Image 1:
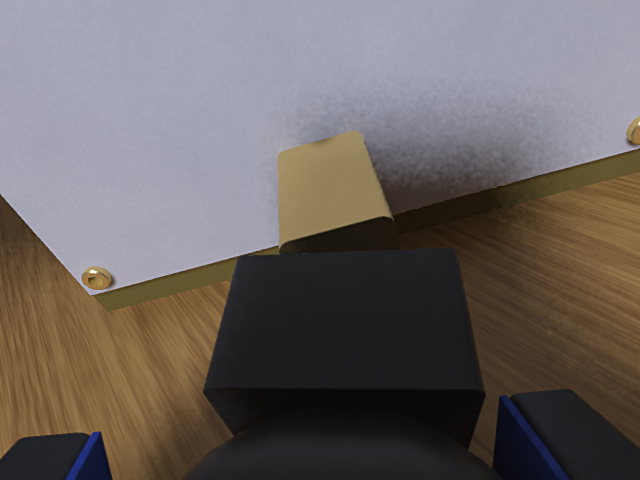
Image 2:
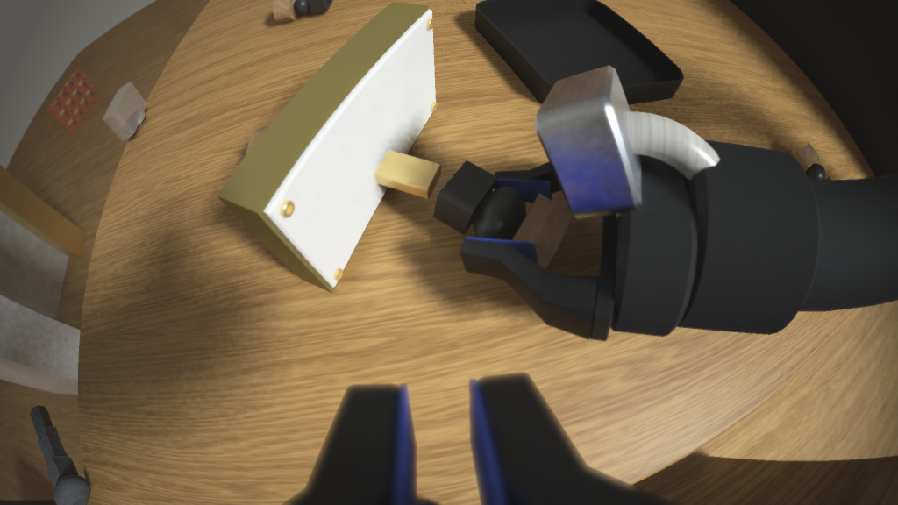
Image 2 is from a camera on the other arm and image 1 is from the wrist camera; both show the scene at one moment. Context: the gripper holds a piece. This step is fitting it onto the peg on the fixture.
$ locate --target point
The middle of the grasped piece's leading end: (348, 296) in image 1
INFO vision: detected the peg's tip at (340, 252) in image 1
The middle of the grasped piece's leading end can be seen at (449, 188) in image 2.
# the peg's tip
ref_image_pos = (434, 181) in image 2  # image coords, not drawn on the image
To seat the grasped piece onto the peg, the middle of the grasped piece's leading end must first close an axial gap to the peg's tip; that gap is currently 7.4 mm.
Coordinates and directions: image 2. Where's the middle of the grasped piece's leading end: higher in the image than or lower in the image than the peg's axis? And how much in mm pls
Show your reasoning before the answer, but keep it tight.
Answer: Leading end at (449, 188), peg at (434, 181)
Gap along the axis ≈ 7.4 mm
Pushed straight on, it lands at (434, 183)
Its miss has a component of 1.7 px down in the image
Scale that way ≈ 2.19 px/mm
Offset = 1.7 / 2.19 = 0.8 mm
So: Lower, 0.8 mm

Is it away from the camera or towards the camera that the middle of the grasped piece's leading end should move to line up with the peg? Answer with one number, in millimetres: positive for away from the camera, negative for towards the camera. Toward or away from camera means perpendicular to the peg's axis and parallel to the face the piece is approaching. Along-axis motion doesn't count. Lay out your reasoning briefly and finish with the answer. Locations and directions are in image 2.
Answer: Image 2: leading end at (449, 188), peg at (434, 181)
Image 1: leading end at (348, 296), peg at (340, 252)
Let g be the gap along the axis, d the offset away from image 2's camera, and s the offset downward in image 2
s ≈ 0.8 mm
In image 2 it looks 7.4 mm out along the axis: 0.97 g + 0.25 d = 7.4
In image 1 it looks -0.1 mm across the axis (right is positive): 0.62 d - 0.78 s = -0.1
Solving: g = 7.4 mm, d = 0.8 mm
So: -0.8

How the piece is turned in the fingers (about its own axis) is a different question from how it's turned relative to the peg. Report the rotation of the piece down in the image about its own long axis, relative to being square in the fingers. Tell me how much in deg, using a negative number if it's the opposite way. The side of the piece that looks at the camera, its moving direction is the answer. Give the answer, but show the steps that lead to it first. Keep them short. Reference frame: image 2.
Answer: Across its leading end, its midline runs from (434, 206) to (463, 171)
Square in the fingers, that would run from (435, 204) to (462, 174)
So it's rolled about 7° down in the image
So: 7

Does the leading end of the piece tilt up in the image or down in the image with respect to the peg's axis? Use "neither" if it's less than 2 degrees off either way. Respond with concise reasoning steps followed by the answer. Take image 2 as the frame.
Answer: Leading end at (449, 188)
50 mm back along its center line: (546, 244)
If it were straight, that would be at (556, 223)
The difference has a component of 23.0 px down in the image
At about 2.27 px/mm, that's 23.0 / 2.27 = 10.1 mm
Its tail end leans asin(10.1 / 50) = 12° that way, so its leading end points up in the image
So: Up

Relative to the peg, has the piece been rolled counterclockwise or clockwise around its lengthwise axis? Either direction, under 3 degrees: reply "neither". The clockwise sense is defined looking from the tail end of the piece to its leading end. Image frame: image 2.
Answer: Clockwise

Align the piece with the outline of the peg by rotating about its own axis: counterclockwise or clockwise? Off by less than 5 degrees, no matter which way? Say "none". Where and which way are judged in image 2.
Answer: Counterclockwise

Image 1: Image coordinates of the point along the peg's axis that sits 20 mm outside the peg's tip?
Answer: (364, 376)

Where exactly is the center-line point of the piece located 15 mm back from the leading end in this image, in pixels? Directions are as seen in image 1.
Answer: (345, 413)

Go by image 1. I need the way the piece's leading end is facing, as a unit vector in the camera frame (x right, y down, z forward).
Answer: [0.07, -0.72, 0.69]

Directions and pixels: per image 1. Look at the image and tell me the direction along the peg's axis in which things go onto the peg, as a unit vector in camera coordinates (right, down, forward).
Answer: [-0.09, -0.62, 0.78]

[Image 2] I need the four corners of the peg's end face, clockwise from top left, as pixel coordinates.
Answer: (441, 162), (441, 174), (428, 200), (427, 190)

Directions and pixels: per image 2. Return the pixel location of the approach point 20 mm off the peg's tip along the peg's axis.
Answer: (476, 194)

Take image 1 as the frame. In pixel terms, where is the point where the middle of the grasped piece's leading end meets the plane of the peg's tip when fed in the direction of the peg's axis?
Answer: (341, 258)

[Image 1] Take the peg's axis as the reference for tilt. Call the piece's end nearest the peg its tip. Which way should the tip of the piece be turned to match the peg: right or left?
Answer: Left
